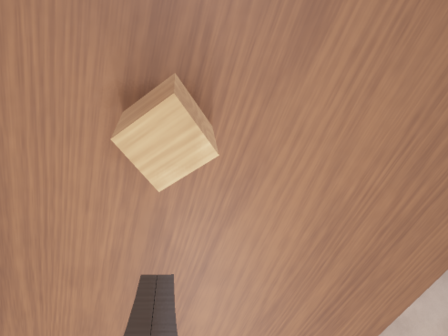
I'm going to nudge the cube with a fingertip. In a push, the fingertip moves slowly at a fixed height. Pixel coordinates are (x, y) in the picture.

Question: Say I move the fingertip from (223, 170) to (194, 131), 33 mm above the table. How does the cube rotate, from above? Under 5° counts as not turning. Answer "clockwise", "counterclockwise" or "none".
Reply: counterclockwise

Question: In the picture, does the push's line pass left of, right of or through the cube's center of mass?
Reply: Right of it

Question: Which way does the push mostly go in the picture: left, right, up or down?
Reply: up
